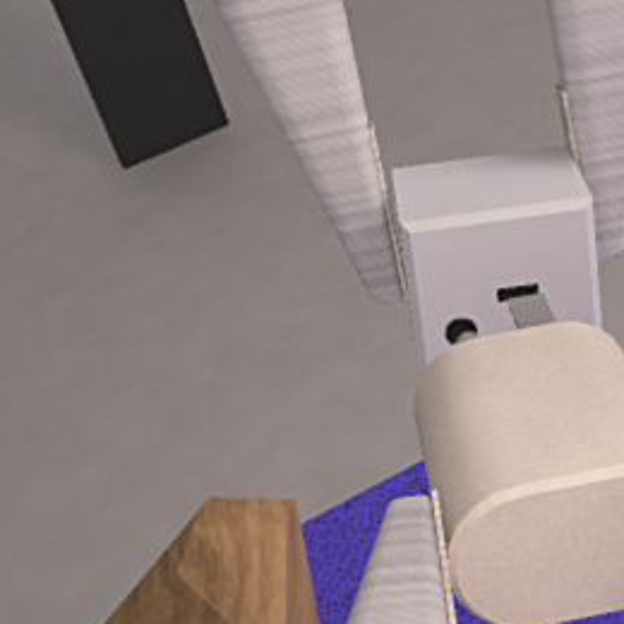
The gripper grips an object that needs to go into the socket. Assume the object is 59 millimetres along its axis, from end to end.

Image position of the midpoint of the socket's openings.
[493, 327]

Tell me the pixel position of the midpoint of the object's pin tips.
[501, 336]

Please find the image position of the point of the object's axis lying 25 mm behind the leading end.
[529, 413]

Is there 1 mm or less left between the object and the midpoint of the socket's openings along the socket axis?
no

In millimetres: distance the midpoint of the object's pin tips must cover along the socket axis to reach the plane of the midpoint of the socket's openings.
7 mm

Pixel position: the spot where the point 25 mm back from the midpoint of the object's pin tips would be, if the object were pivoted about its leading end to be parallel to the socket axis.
[522, 414]

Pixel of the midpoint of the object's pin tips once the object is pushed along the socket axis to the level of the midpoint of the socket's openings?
[495, 316]

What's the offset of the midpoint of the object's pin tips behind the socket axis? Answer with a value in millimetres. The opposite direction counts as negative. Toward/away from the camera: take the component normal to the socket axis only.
-2

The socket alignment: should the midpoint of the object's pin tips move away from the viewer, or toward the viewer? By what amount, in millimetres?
2 mm away

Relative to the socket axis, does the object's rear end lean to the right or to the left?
right

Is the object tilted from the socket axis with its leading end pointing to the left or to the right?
left

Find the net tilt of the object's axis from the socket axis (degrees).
3
